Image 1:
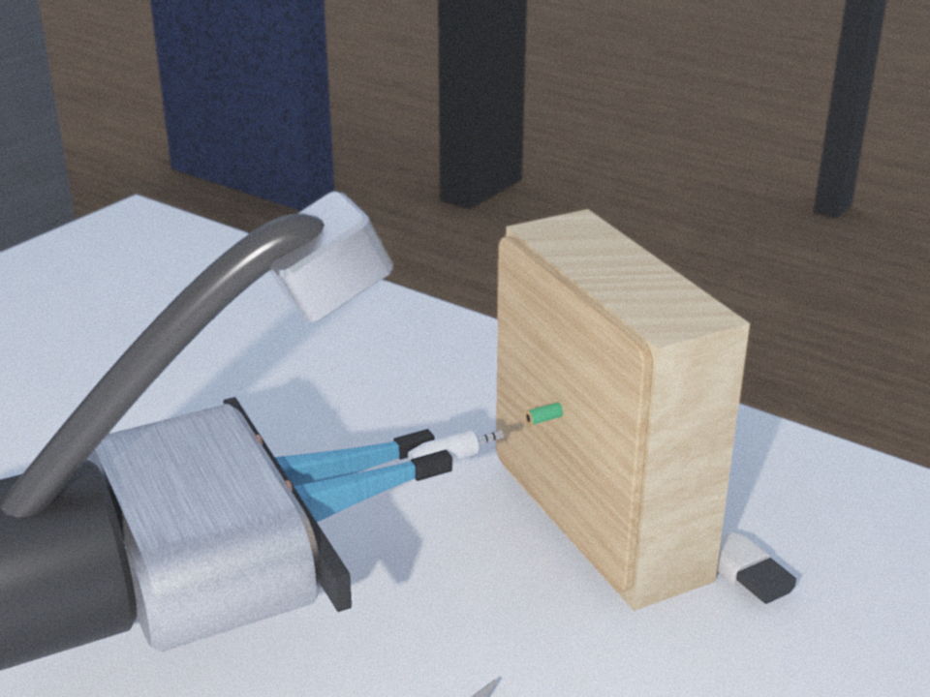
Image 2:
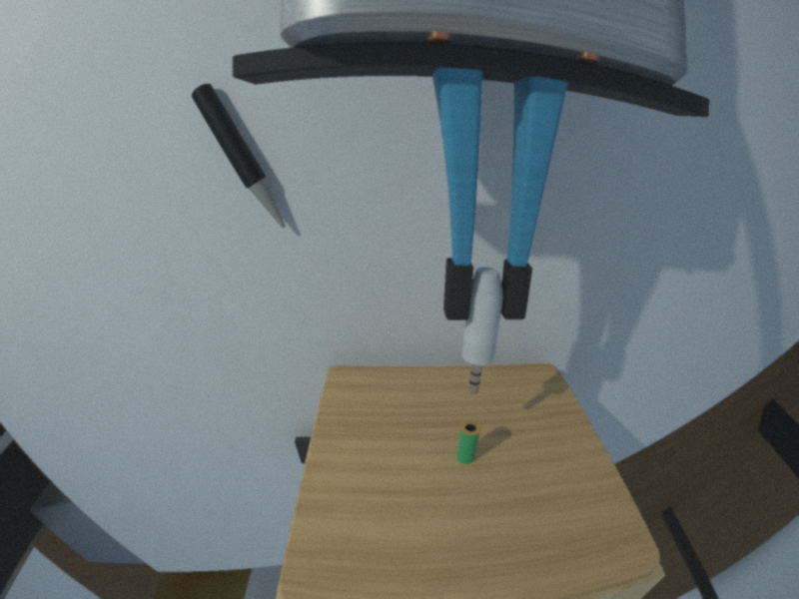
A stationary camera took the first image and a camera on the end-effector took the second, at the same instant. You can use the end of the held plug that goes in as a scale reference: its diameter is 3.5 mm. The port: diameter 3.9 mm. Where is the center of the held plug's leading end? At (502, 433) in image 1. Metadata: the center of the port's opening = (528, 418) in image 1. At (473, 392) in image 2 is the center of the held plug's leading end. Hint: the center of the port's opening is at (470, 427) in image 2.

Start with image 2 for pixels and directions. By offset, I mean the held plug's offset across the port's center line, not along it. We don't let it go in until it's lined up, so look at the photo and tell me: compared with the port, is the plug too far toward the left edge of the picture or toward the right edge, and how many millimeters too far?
Toward the left edge, 1 mm

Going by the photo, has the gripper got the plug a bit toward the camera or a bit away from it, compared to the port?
A bit away from the camera, 4 mm.

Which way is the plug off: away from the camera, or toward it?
away

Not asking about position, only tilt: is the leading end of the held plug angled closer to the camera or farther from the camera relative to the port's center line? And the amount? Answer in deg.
0°

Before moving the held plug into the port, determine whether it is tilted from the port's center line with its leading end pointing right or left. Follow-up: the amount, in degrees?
0°
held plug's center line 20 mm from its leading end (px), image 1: (459, 445)
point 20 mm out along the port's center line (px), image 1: (485, 430)
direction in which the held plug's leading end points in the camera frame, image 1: [0.90, -0.23, 0.38]
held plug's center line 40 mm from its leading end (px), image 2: (487, 277)
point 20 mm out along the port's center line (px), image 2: (478, 380)
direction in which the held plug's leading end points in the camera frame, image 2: [0.00, 0.91, 0.41]
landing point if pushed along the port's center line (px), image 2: (469, 419)
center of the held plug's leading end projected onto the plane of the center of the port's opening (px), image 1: (527, 426)

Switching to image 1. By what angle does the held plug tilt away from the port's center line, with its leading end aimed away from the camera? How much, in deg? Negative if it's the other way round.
0

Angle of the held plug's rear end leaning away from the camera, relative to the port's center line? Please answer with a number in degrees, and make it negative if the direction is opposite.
0
